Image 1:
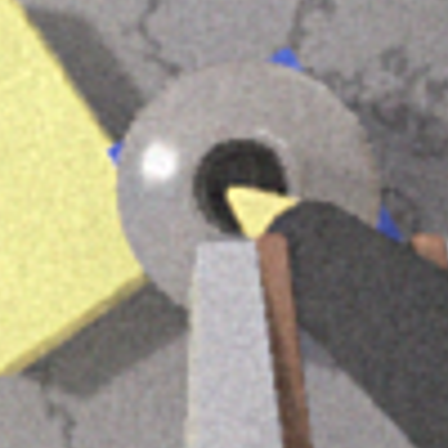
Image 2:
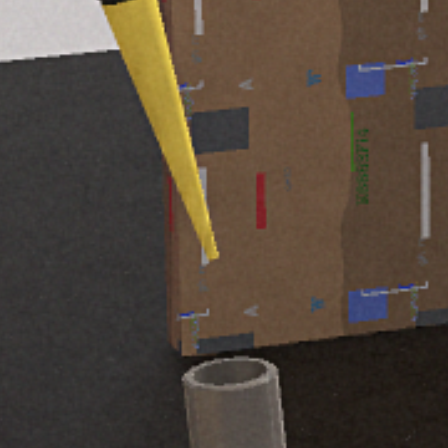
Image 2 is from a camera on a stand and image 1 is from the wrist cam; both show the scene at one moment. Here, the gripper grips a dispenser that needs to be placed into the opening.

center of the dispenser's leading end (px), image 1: [236, 194]
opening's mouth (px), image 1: [241, 186]
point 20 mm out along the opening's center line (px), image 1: [238, 185]
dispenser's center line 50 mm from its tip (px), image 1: [340, 278]
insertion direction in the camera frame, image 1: [0.16, 0.20, 0.97]
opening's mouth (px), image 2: [229, 372]
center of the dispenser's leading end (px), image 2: [212, 257]
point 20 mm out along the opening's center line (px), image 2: [214, 236]
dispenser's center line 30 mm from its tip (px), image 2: [148, 59]
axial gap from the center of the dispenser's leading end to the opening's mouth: 16.7 mm
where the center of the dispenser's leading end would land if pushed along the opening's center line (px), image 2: [225, 370]
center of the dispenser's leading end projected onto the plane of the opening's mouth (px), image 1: [238, 195]

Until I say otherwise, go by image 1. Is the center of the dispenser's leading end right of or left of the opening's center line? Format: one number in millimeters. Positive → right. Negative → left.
-0.3

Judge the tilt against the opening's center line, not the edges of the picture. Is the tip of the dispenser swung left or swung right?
It's swung left.

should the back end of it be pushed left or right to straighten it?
left

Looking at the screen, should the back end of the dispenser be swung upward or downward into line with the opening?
upward

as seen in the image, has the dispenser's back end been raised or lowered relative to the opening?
it's been lowered.

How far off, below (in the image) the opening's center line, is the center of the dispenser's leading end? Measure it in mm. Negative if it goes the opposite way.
0.9

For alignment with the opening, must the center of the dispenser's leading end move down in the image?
no

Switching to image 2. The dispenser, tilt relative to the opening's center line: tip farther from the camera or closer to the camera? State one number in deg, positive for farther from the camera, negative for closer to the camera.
2.8

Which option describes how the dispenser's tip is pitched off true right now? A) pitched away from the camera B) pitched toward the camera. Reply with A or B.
A
